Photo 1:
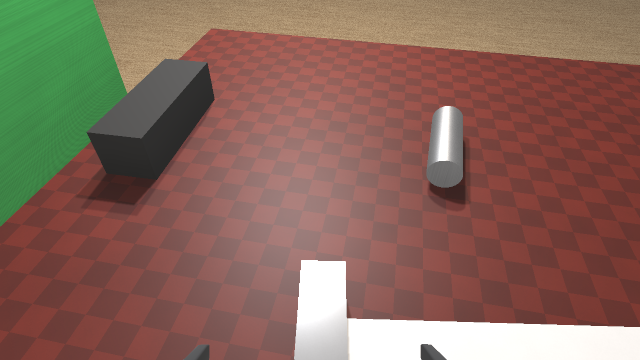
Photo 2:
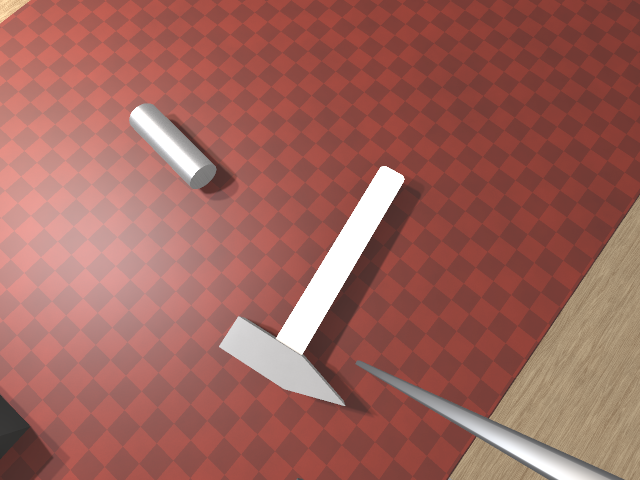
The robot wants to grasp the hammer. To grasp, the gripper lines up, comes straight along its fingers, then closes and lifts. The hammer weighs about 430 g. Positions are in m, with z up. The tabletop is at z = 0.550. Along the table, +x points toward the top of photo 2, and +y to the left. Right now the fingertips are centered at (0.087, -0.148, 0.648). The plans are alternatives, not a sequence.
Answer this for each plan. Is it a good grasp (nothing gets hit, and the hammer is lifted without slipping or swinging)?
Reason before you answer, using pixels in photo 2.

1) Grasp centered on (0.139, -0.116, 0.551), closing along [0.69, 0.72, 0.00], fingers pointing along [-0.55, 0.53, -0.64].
Open fingertips: (257, 295) and (311, 350)
Their height above the table: 0.001 m
Way in: a finger hits the table at (314, 350).
Answer: No

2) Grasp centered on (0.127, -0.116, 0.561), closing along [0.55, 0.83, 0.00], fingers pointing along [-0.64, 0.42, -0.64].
Open fingertips: (251, 315) and (316, 360)
Their height above the table: 0.011 m
Way in: clear.
The fingers overlap it by 0.016 m from their tips.
Width at the pads: 0.023 m
Once gripped, the pads press on it about 5° from head-on.
Weight: about 430 g
Center of mass: (283, 348)
The pads can hold that.
Answer: Yes

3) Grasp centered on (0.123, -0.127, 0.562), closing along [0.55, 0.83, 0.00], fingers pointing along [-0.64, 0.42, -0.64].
Open fingertips: (265, 320) and (331, 366)
Their height above the table: 0.012 m
Way in: clear.
The fingers overlap it by 0.014 m from their tips.
Width at the pads: 0.022 m
Once gripped, the pads press on it head-on.
Weight: about 430 g
Center of mass: (283, 348)
The pads can hold that.
Answer: Yes
